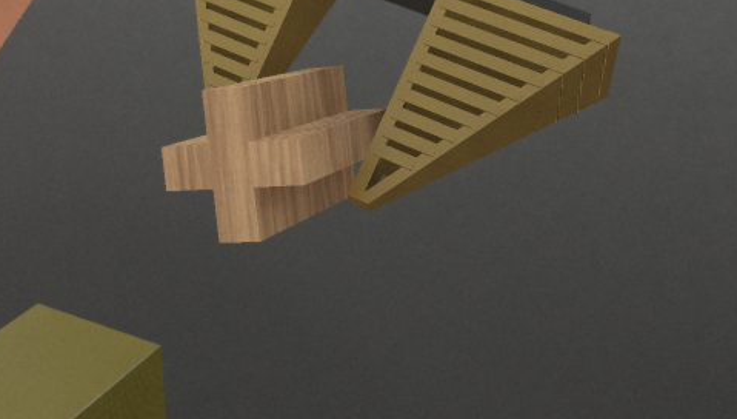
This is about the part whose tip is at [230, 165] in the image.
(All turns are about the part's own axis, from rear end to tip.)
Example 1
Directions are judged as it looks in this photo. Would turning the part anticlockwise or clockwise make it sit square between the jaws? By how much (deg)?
clockwise, 26°
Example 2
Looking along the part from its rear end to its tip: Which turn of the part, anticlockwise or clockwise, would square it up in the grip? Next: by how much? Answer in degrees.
anticlockwise, 26°
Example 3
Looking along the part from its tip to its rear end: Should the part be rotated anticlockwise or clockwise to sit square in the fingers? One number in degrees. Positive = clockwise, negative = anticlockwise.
26
